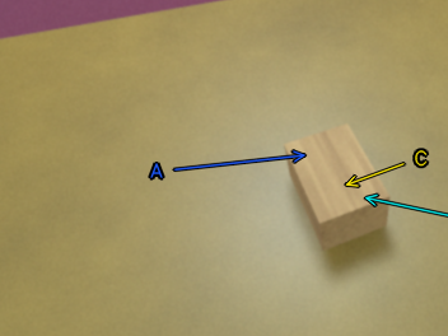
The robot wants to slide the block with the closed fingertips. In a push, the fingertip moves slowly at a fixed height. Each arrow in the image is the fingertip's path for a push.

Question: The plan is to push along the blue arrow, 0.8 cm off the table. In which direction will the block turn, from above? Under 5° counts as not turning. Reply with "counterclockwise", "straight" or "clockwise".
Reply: clockwise
